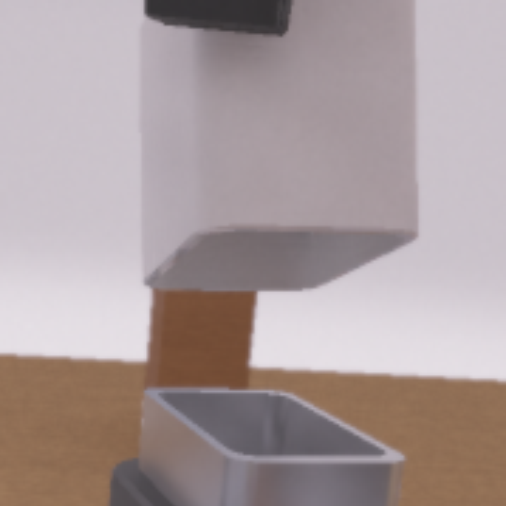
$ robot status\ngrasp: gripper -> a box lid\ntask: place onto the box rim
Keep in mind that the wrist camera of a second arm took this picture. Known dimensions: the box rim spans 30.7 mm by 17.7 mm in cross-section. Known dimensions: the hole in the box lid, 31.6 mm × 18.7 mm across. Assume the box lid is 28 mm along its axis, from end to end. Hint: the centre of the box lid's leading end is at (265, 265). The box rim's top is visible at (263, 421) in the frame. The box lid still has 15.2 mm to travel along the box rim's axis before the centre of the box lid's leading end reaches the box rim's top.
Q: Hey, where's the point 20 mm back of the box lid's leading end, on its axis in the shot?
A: (263, 68)
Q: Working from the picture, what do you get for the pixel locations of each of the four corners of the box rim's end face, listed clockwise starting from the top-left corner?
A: (138, 387), (285, 390), (415, 462), (233, 461)
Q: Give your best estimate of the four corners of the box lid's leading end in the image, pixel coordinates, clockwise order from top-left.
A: (136, 289), (204, 226), (433, 232), (310, 292)
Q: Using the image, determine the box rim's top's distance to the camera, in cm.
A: 11.7 cm
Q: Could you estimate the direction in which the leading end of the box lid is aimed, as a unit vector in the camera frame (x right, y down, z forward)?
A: [0.01, 1.00, -0.01]
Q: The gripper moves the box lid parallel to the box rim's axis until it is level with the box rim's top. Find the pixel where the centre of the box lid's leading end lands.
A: (250, 411)
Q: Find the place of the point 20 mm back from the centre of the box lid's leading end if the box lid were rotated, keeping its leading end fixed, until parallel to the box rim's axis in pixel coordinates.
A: (287, 56)
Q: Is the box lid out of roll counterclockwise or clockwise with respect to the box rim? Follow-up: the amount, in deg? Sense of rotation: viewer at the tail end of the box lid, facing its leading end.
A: Clockwise, 6°
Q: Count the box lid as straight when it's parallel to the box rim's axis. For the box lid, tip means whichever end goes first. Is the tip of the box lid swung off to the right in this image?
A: Yes.
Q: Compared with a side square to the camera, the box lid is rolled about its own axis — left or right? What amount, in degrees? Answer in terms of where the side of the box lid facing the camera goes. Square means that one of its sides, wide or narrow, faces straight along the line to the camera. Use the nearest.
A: Right, 16°
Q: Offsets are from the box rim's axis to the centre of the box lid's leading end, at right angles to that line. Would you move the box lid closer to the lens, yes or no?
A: Yes
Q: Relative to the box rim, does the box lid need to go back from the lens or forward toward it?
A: Forward toward the lens, 4.2 mm.
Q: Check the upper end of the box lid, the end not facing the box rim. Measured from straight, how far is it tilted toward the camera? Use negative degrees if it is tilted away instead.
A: -15°
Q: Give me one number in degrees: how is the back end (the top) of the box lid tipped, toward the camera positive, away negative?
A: -15°
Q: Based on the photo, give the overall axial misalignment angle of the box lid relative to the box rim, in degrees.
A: 16°
